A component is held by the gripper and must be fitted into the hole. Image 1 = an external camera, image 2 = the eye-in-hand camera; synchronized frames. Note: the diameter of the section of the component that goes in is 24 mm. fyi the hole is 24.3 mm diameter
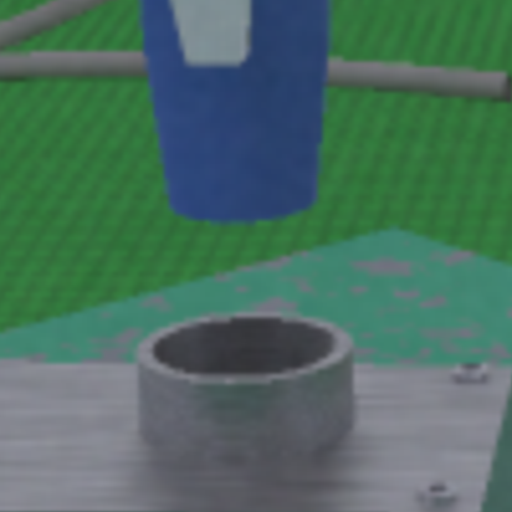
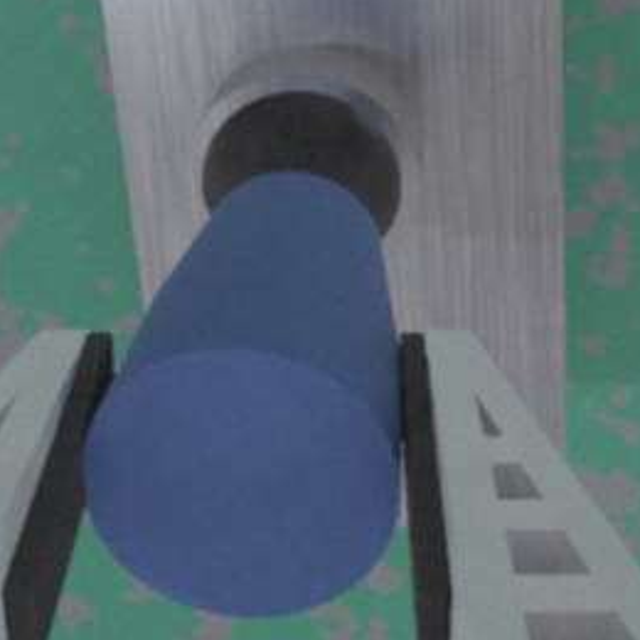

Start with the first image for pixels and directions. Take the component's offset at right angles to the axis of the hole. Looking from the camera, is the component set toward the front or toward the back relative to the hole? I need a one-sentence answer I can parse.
It is set toward the front.
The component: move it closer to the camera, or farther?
Farther
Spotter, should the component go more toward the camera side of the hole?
No
